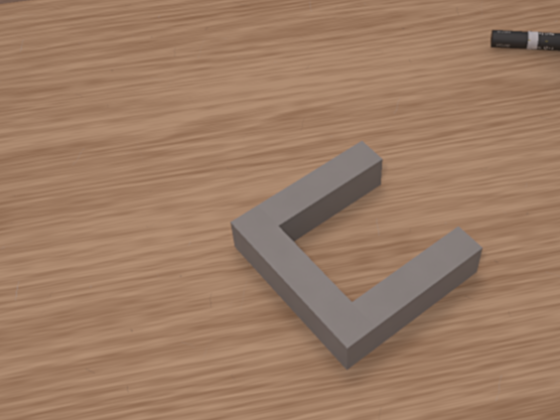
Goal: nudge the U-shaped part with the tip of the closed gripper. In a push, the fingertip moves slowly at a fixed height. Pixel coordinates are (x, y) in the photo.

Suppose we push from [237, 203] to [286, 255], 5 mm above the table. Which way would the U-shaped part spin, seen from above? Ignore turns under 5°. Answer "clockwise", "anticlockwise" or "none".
anticlockwise
